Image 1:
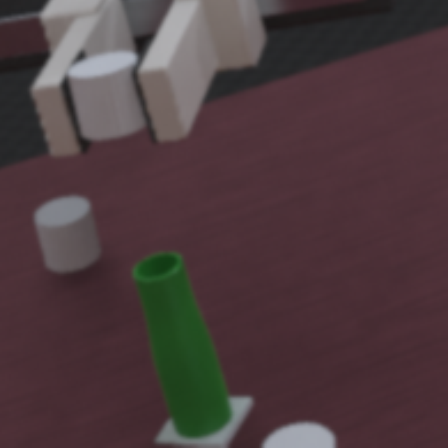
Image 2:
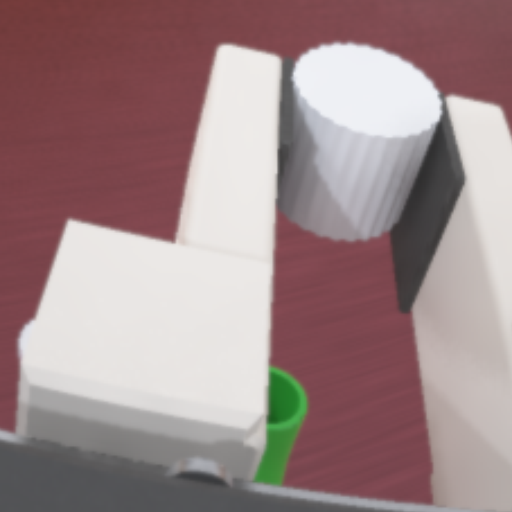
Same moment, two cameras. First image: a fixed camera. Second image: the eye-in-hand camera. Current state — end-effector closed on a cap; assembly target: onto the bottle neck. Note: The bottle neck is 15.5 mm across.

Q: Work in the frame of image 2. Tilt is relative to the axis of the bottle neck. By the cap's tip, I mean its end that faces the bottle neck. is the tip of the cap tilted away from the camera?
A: yes
